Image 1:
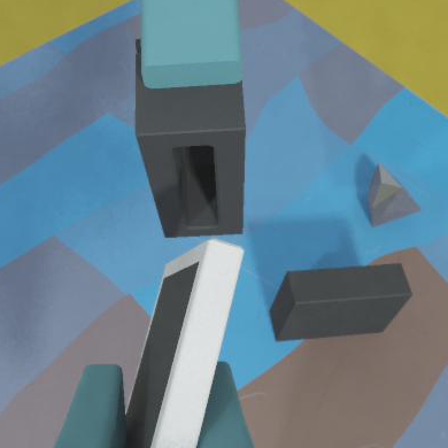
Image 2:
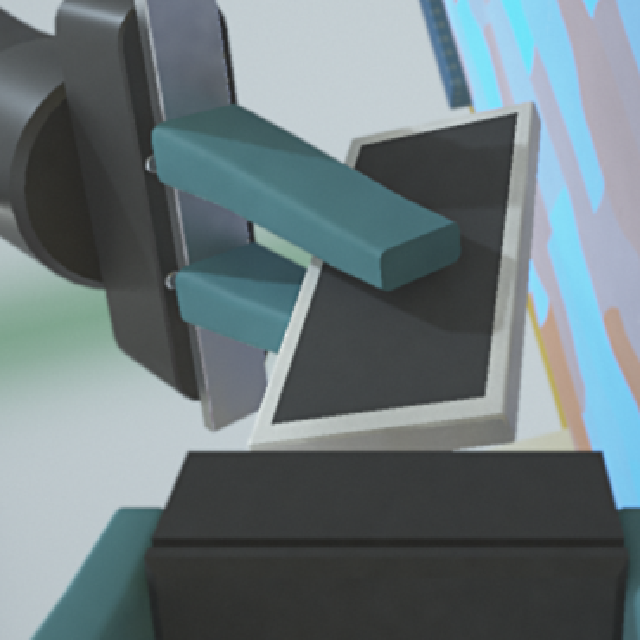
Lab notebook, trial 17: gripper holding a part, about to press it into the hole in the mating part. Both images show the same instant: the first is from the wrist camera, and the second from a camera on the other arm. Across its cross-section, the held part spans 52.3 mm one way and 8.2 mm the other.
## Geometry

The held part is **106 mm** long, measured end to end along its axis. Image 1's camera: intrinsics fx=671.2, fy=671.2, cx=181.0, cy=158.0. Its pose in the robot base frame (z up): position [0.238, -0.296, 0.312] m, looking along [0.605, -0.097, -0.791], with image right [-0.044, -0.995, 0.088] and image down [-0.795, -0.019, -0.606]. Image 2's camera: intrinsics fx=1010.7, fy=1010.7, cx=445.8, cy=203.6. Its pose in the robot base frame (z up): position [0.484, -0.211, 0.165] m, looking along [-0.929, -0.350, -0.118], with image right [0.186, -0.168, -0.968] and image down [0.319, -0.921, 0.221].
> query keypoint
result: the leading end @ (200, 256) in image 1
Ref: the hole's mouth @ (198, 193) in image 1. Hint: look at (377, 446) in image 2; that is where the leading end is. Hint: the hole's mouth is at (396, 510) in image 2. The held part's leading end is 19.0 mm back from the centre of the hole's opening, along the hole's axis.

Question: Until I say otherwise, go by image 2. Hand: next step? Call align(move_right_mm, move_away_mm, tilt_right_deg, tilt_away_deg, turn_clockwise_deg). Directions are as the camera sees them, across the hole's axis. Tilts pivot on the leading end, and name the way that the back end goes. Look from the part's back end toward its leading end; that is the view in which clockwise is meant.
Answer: align(4.4, -0.5, -5, 18, -17)

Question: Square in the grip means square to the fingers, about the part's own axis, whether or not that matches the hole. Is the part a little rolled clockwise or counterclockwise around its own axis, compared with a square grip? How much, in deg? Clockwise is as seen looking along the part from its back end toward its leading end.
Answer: Clockwise, 13°

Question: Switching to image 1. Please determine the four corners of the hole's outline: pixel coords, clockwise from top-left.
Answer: (171, 148), (213, 146), (218, 227), (186, 229)

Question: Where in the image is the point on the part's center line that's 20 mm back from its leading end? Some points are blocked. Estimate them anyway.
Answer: (179, 336)

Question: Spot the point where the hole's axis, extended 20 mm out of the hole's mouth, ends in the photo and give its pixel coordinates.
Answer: (201, 265)

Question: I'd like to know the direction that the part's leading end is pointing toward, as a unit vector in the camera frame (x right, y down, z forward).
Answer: [0.26, -0.92, 0.30]

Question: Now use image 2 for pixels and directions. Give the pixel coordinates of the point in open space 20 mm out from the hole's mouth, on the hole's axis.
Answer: (401, 443)

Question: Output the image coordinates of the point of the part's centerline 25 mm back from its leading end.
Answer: (398, 349)

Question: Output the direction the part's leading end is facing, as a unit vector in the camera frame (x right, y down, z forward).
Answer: [-0.12, 0.61, -0.78]

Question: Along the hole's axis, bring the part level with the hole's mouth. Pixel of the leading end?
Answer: (370, 511)

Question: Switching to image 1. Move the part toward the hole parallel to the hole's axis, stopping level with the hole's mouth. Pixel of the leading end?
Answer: (197, 186)

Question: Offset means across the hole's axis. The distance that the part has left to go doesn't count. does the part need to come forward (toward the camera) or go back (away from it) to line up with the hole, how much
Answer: back, 4 mm

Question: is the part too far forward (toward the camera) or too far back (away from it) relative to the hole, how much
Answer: too far forward, 4 mm
